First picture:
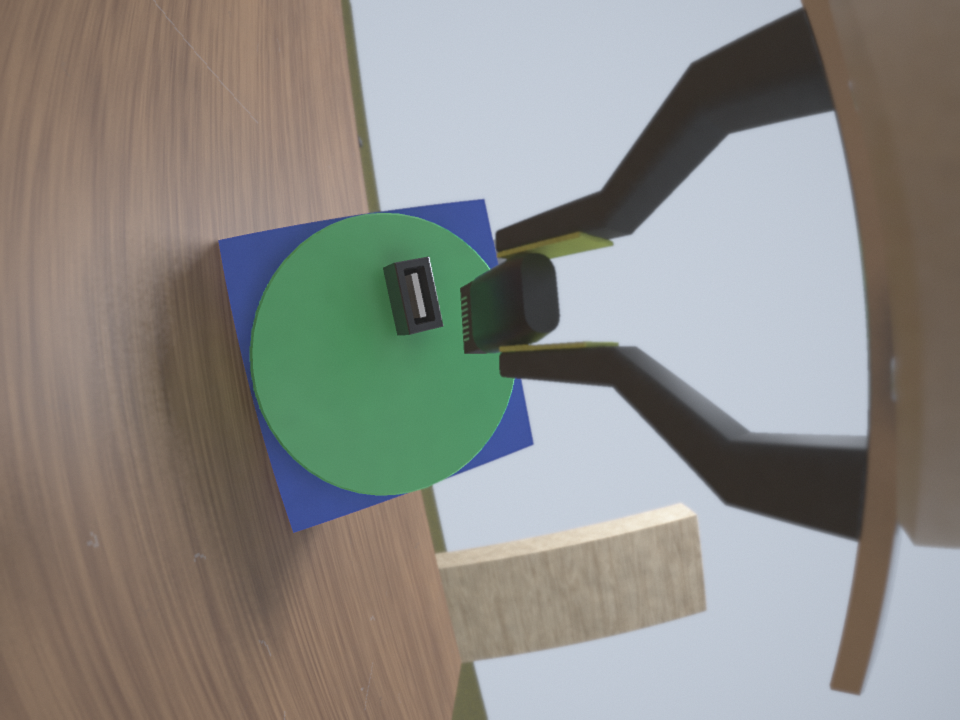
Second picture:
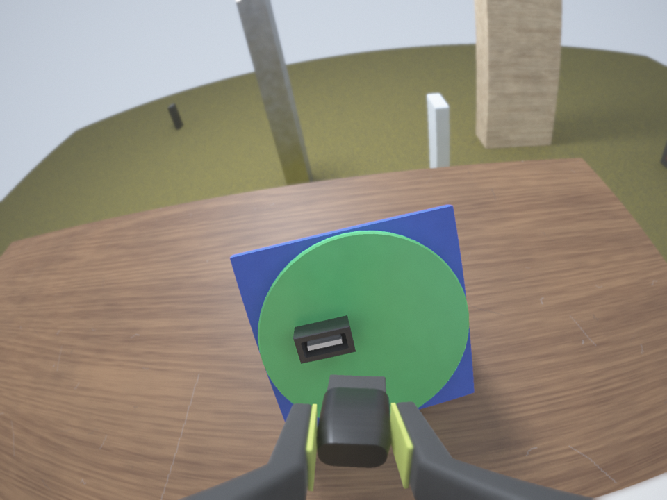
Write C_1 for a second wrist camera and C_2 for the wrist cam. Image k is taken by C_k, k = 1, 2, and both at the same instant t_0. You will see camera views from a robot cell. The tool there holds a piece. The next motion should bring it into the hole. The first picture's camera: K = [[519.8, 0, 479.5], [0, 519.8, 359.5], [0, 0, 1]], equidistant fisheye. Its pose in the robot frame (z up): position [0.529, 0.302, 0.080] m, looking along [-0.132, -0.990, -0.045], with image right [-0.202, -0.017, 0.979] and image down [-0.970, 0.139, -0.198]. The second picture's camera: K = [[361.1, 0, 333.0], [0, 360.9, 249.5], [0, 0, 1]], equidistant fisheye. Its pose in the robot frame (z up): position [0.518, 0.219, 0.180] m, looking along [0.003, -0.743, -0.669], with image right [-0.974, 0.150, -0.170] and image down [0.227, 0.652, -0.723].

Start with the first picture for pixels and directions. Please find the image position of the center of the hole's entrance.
(419, 294)
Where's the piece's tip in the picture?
(473, 320)
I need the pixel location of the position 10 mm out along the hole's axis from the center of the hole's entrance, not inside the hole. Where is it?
(432, 291)
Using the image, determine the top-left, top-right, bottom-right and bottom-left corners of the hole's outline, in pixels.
(403, 268), (424, 264), (435, 320), (415, 325)
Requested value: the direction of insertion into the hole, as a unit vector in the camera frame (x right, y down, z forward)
[-0.48, -0.02, 0.88]
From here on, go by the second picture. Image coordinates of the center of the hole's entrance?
(324, 345)
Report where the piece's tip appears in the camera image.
(357, 383)
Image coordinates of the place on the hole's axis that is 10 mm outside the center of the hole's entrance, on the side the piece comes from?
(325, 357)
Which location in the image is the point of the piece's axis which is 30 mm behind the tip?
(352, 448)
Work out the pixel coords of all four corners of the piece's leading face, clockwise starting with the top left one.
(329, 374), (385, 376), (384, 392), (329, 390)
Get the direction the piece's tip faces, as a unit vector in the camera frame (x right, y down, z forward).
[0.09, -0.23, 0.97]
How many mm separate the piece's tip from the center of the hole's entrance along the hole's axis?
32.4 mm
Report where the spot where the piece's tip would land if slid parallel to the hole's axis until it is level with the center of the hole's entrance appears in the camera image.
(348, 340)
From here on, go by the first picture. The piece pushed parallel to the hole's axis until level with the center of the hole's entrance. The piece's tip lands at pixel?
(425, 325)
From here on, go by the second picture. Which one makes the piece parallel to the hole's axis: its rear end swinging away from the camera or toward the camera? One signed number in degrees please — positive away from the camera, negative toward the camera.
-1
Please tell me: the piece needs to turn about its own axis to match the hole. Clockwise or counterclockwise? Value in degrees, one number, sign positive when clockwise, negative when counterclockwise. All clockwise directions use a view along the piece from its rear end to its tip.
-13
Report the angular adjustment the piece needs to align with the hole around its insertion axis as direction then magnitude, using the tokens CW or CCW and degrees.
CCW 13
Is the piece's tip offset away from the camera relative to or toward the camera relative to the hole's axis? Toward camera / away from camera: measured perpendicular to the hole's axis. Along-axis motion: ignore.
Toward
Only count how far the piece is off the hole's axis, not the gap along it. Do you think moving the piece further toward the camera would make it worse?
Yes
